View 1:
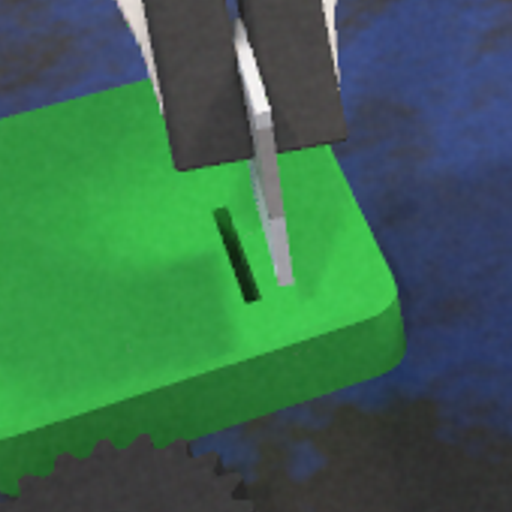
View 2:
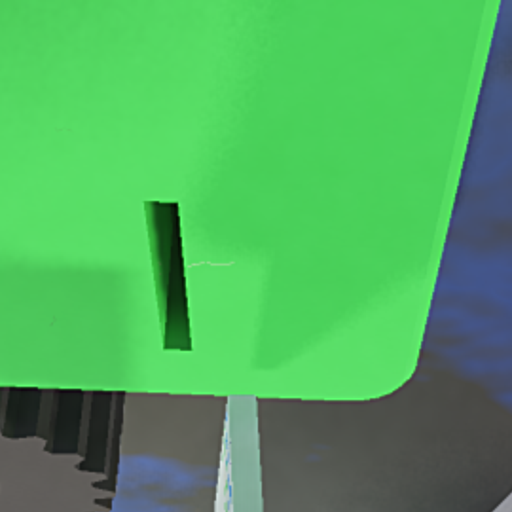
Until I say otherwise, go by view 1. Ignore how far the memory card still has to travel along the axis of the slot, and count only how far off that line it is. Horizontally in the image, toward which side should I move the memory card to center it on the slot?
The left.
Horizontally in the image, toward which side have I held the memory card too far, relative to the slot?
The right.
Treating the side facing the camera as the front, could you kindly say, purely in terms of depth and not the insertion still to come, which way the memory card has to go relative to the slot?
Toward the back
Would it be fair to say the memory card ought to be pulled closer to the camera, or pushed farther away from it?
pushed
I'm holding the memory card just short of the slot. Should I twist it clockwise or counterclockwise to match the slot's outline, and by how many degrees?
Counterclockwise, 4 degrees.
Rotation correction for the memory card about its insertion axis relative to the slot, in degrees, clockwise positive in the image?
-4
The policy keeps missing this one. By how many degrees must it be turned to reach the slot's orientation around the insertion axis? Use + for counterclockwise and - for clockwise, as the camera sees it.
4°
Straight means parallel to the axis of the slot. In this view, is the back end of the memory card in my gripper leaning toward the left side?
No
